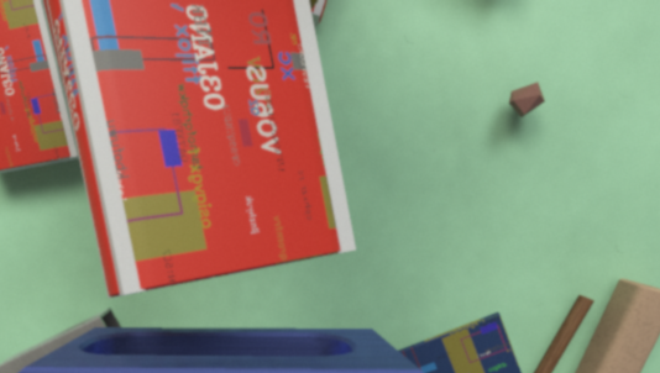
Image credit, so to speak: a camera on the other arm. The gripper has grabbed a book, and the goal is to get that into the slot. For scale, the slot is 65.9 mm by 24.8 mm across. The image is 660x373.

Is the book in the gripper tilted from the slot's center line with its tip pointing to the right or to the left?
Right
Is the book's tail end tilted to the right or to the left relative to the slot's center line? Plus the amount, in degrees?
Left, 11 degrees
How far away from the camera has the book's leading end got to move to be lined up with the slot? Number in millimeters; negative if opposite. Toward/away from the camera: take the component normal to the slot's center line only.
-3
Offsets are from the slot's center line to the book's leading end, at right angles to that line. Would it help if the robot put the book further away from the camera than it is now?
No
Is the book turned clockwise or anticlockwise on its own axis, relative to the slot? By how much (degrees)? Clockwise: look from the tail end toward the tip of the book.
Anticlockwise, 28 degrees
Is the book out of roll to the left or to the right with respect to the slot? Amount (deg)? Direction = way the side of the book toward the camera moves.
Right, 28 degrees
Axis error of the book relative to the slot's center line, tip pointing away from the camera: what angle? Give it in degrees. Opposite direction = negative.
-5
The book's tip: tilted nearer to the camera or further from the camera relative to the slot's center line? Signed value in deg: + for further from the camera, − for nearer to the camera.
-5
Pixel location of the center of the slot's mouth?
(218,342)
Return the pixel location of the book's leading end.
(234,273)
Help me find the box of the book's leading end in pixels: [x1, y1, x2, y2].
[111, 252, 343, 297]
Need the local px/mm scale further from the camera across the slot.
0.9
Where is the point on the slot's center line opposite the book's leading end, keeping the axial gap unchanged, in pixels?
(217,274)
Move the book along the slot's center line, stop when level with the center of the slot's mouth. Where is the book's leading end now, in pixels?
(234,339)
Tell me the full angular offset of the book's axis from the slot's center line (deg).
12 degrees
